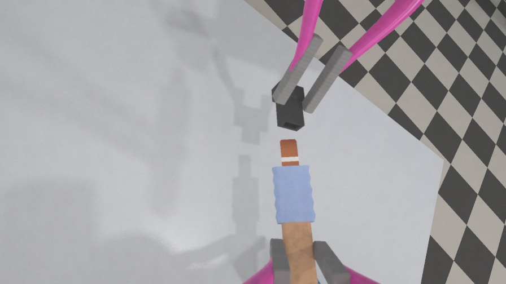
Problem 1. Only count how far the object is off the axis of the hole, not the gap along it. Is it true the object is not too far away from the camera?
Yes
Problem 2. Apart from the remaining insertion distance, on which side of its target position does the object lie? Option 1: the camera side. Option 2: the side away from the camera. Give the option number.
1
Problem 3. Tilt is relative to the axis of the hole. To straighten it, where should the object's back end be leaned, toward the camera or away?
It should be leaned toward the camera.
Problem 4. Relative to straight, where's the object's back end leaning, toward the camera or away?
It's leaning away from the camera.
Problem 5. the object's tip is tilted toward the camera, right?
yes
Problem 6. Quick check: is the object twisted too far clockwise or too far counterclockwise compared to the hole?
counterclockwise
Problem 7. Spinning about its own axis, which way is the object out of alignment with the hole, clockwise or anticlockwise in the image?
It's out anticlockwise.
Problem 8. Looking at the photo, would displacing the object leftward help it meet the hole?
No
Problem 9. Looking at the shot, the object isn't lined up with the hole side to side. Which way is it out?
Left
